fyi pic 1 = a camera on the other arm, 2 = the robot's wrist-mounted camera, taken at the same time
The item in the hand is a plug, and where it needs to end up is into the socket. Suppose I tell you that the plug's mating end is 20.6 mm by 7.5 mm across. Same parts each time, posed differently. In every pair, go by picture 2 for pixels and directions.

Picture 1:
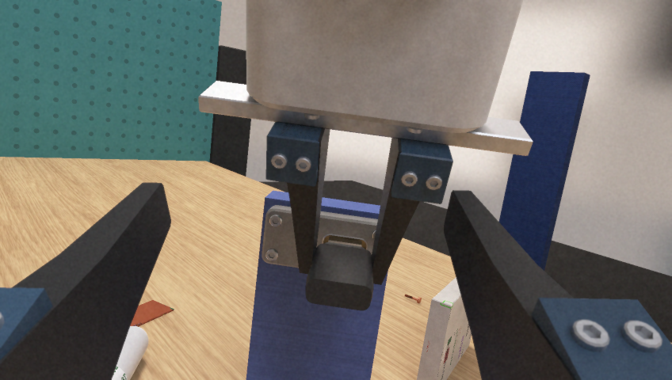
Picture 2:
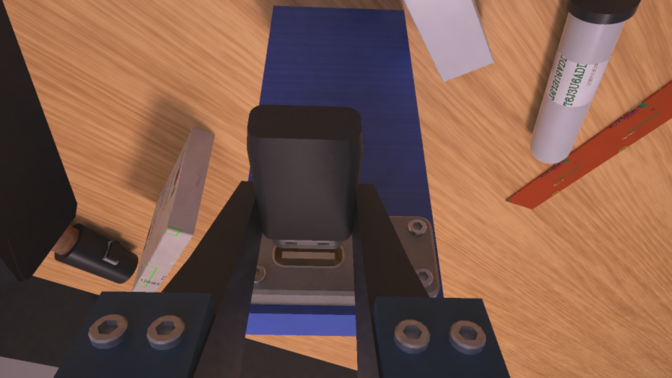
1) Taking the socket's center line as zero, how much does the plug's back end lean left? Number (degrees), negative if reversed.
0
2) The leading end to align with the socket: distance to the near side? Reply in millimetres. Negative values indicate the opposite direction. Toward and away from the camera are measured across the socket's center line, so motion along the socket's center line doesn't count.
0.0
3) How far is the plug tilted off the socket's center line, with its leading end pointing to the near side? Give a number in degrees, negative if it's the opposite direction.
0
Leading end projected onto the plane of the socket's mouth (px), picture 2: (308, 254)

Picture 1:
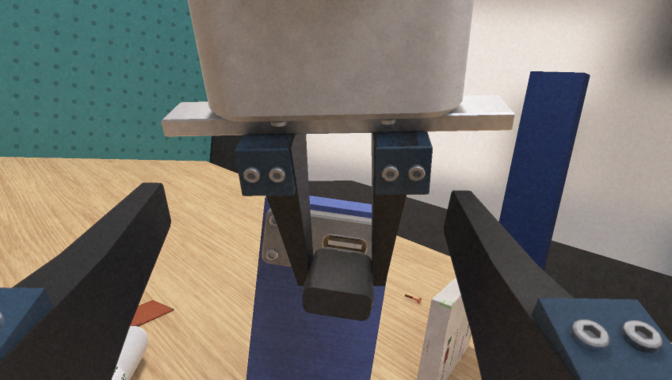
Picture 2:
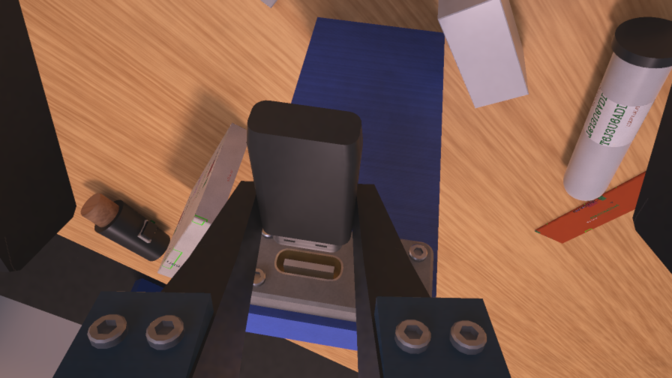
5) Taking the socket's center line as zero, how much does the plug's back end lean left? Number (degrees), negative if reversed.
0
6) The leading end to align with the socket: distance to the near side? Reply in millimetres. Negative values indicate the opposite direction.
0.0
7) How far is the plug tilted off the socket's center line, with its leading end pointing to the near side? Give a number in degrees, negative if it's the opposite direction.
0
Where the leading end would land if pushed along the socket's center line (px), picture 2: (309, 264)

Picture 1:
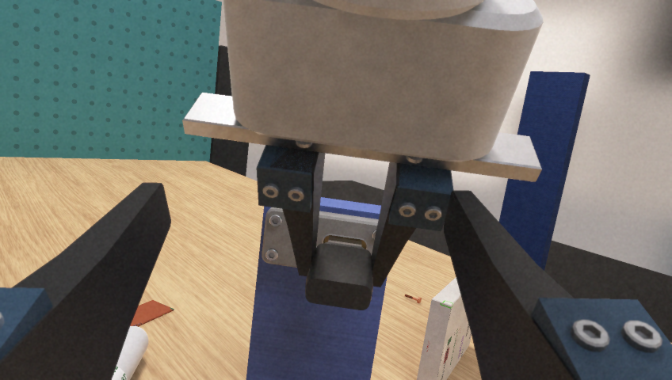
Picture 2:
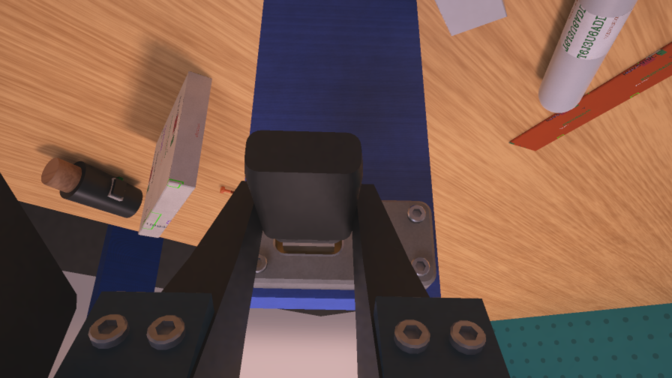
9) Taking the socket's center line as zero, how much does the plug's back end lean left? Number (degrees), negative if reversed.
0
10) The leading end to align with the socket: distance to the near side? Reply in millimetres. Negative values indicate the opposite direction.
0.0
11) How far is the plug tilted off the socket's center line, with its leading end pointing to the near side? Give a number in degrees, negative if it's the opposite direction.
0
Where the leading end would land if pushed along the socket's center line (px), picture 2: (309, 241)
